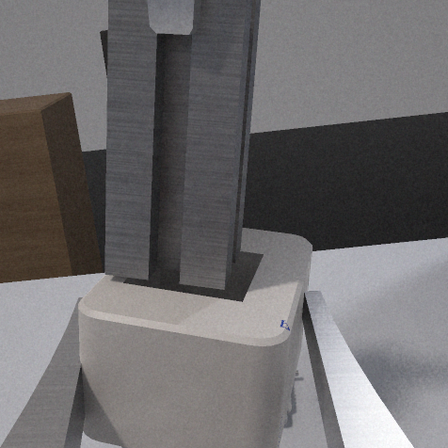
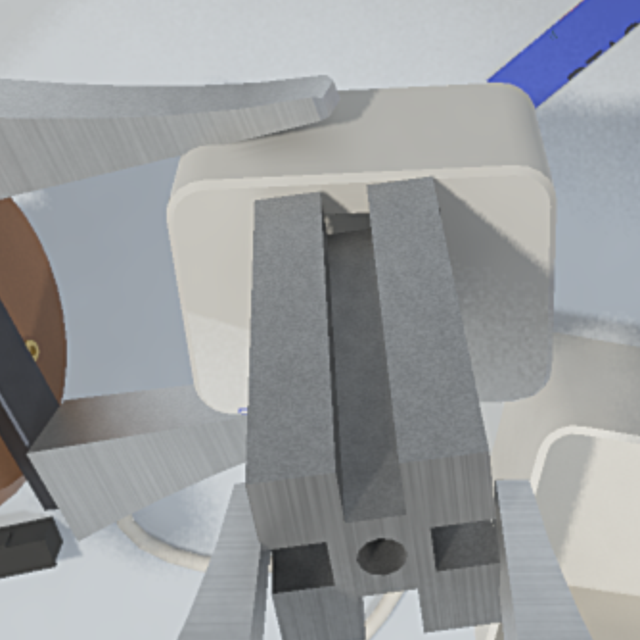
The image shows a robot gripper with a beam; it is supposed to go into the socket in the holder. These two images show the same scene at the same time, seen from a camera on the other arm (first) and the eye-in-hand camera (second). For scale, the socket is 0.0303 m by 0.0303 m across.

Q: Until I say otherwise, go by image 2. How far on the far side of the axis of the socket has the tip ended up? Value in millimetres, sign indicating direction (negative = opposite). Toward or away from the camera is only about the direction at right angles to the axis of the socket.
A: -6

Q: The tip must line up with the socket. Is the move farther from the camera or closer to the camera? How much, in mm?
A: Farther, 6 mm

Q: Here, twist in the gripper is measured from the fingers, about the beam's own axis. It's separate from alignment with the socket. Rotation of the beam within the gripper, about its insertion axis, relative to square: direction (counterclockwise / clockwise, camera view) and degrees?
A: counterclockwise, 6°

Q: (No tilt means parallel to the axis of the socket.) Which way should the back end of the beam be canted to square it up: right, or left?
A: It should be canted left.

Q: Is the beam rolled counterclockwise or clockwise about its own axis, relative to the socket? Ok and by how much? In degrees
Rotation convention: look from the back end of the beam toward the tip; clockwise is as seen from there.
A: Counterclockwise, 4 deg

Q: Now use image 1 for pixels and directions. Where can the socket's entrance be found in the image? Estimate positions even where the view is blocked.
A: (197, 267)

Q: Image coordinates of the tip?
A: (177, 261)

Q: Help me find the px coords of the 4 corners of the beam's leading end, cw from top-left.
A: (138, 237), (240, 249), (224, 289), (104, 274)

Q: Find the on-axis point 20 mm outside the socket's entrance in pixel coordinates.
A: (201, 195)

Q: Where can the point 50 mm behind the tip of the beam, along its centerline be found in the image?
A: (187, 68)

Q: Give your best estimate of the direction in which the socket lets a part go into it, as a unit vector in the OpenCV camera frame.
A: [-0.05, 0.93, 0.36]

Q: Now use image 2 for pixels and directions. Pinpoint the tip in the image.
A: (354, 264)

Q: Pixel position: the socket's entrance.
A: (357, 288)

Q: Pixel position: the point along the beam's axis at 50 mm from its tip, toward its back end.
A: (371, 447)

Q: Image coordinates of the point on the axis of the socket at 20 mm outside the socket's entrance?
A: (356, 353)

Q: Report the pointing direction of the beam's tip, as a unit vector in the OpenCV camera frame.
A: [-0.08, -0.56, 0.82]

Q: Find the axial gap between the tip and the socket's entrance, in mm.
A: 1 mm

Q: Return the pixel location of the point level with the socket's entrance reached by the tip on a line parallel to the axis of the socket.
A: (355, 260)

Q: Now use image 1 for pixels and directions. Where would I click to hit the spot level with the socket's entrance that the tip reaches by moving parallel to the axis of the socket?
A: (177, 264)

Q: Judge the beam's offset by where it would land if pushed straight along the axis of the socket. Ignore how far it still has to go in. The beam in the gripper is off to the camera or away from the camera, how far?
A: Away from the camera, 1 mm.
